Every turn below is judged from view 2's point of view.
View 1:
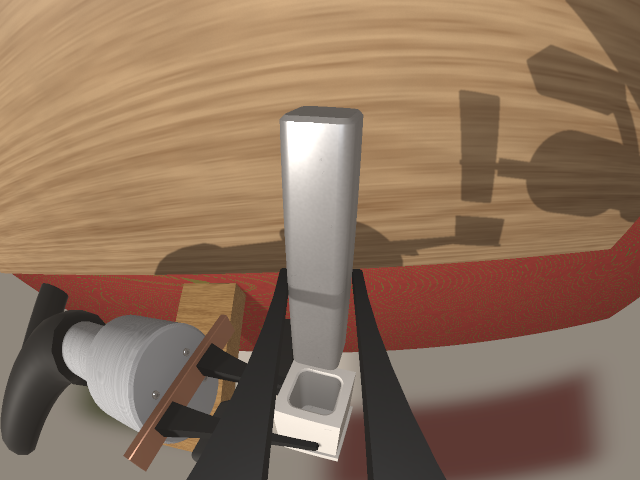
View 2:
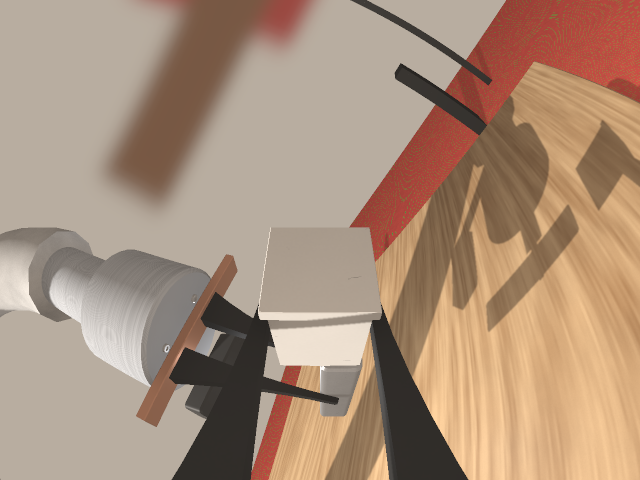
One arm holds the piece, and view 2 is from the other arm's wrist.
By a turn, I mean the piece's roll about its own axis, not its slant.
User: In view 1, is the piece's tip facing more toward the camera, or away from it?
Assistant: Away
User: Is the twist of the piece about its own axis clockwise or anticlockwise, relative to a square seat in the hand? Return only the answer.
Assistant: Anticlockwise
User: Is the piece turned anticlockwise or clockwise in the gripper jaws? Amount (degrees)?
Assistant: Anticlockwise, 15 degrees
